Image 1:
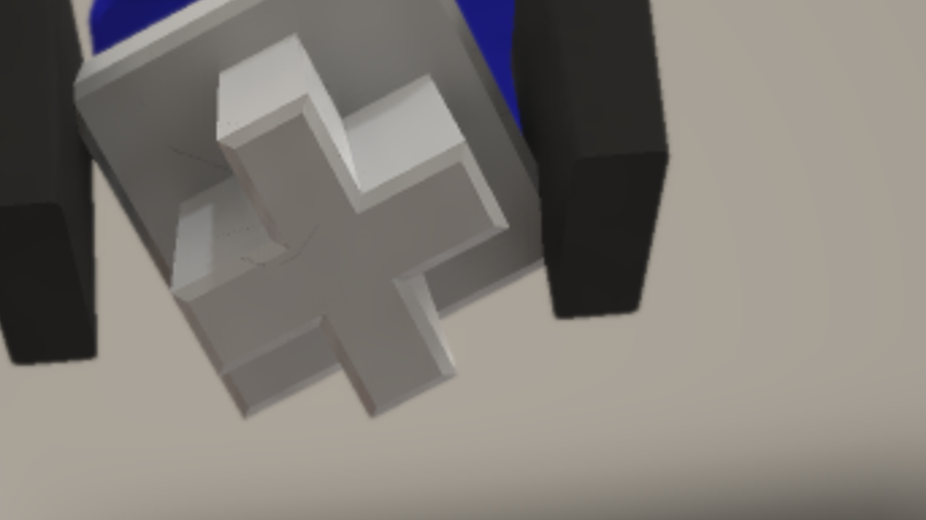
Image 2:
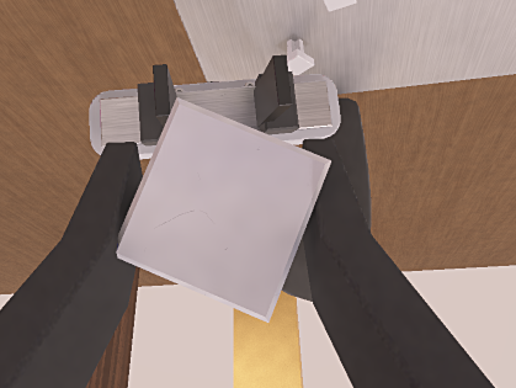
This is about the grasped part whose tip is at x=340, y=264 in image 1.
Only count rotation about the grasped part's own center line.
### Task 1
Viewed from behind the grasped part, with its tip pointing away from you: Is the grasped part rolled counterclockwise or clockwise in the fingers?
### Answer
clockwise
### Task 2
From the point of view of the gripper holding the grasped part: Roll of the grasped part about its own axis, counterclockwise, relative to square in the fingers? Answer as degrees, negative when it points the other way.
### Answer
-23
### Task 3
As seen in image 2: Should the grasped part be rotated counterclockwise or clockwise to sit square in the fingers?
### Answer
counterclockwise
